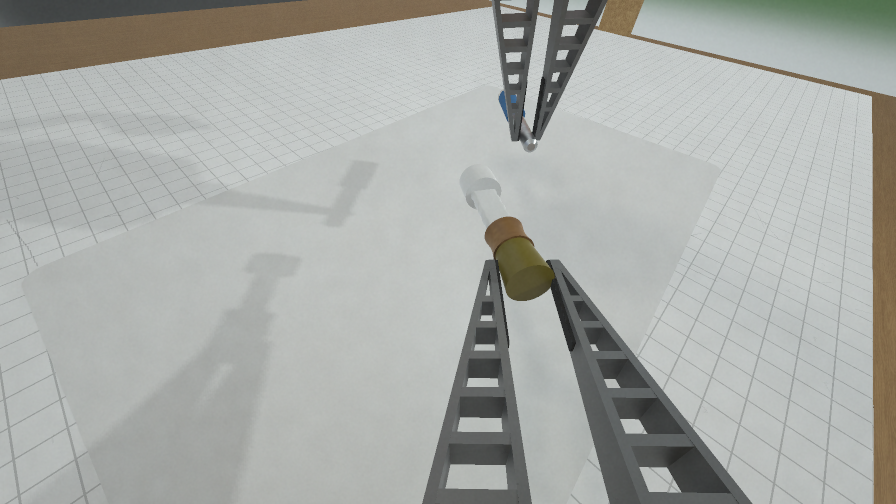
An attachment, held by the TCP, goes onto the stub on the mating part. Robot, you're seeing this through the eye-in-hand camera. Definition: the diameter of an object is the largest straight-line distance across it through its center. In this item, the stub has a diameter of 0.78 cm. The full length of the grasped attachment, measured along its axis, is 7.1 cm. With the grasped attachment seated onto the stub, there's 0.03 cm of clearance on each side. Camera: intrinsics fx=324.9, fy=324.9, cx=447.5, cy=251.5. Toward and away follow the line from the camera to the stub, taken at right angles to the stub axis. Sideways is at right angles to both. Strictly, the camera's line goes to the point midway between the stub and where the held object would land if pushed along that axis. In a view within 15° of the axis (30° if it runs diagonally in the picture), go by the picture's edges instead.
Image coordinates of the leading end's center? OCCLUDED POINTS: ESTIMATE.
[476, 179]
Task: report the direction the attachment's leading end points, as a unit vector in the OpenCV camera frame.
[-0.18, -0.64, 0.74]
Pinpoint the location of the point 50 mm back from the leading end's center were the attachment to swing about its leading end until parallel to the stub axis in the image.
[487, 247]
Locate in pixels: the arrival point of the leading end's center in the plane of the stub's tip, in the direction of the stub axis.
[471, 153]
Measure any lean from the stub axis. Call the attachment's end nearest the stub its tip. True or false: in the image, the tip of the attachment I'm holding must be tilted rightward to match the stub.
True
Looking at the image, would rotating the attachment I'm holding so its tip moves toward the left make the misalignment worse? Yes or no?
Yes
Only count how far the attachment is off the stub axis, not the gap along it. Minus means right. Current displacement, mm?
31.3 mm
